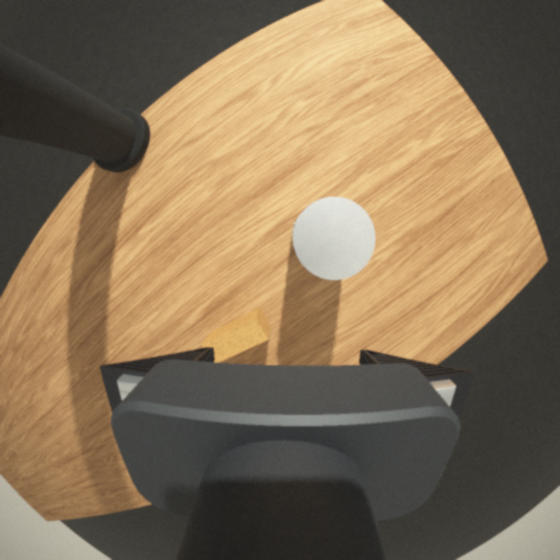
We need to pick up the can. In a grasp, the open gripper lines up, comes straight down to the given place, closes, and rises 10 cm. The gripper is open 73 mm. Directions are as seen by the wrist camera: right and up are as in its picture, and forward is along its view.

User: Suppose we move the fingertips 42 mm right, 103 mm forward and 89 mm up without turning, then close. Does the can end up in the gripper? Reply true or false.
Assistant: true

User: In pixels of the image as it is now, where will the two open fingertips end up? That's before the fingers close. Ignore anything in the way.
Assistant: (289, 219) and (372, 222)

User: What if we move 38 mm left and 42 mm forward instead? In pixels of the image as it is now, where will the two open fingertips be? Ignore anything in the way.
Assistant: (174, 335) and (283, 340)

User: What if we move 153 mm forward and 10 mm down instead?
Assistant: (248, 326) and (318, 327)

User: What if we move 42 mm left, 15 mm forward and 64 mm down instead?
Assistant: (163, 437) and (277, 449)

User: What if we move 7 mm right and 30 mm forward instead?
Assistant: (236, 341) and (356, 342)
